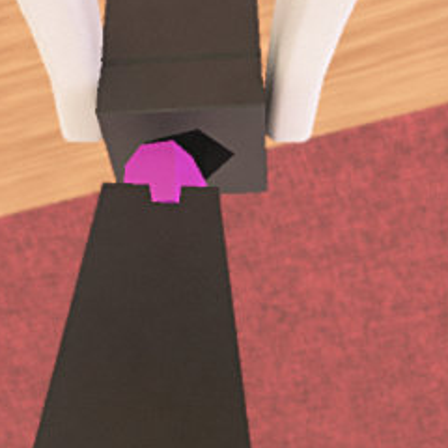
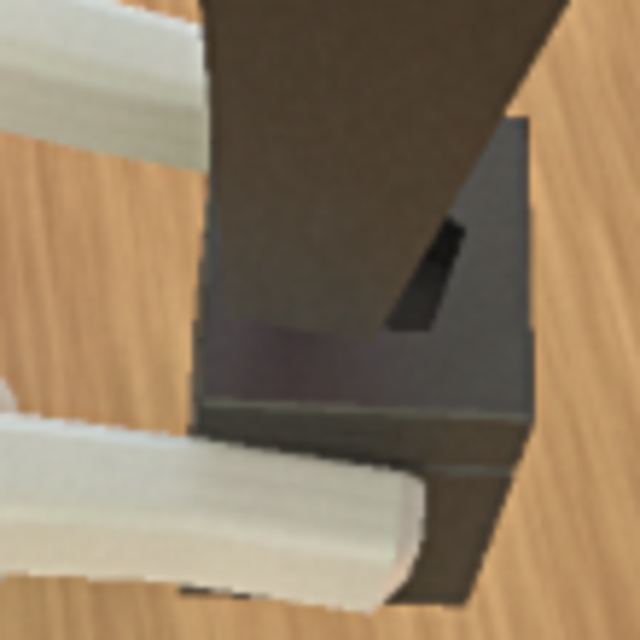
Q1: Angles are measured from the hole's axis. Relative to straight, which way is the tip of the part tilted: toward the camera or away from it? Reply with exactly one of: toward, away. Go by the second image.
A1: away

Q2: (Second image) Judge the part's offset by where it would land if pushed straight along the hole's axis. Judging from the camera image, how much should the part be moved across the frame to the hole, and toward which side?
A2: 4 mm toward the right

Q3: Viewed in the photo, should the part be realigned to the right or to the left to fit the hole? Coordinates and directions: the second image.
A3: Right

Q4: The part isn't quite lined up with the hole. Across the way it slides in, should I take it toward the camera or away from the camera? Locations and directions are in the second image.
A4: away

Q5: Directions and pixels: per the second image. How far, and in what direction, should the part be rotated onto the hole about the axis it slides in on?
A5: 7 degrees counterclockwise

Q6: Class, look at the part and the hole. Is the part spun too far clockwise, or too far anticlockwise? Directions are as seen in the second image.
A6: clockwise
